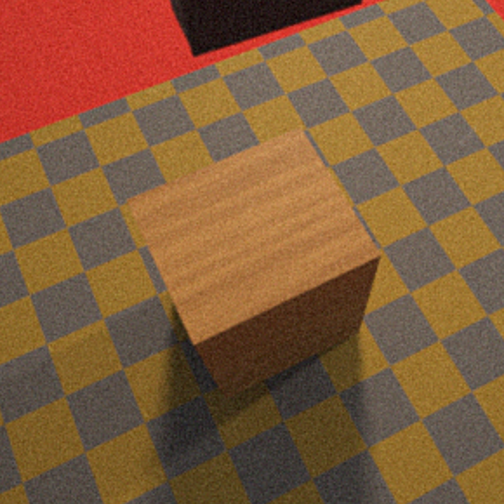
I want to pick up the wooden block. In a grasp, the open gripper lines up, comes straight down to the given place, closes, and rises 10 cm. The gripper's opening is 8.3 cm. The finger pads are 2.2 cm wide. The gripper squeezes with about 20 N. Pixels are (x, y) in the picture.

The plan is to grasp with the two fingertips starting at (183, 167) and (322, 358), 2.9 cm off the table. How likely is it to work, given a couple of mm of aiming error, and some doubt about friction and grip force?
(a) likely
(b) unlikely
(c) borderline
a
